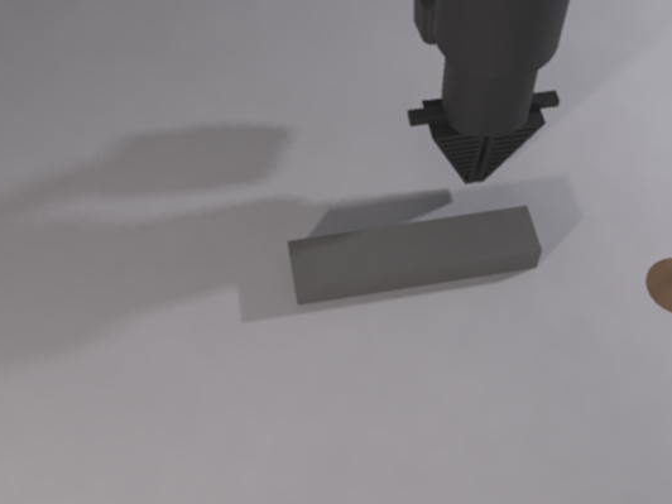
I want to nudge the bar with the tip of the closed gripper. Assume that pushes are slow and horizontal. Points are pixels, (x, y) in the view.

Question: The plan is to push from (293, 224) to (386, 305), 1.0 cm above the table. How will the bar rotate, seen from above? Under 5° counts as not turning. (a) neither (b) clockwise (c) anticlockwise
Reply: c
